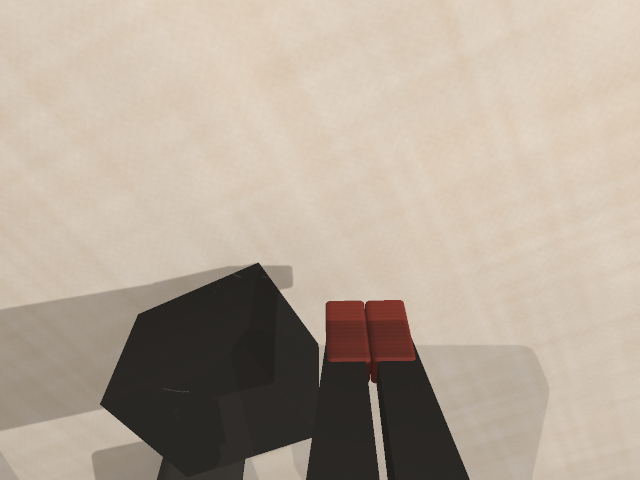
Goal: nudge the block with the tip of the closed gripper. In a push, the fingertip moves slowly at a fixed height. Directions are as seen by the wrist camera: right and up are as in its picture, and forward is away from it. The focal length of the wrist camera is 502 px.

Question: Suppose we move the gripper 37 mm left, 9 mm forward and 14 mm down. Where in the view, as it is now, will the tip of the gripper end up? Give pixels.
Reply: (209, 361)

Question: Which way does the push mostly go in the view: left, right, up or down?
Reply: left

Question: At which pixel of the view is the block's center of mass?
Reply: (222, 370)

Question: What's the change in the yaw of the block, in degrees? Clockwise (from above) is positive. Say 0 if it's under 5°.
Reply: -34

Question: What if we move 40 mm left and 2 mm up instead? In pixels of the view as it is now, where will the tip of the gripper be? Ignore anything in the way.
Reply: (190, 302)

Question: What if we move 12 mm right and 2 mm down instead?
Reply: (415, 318)
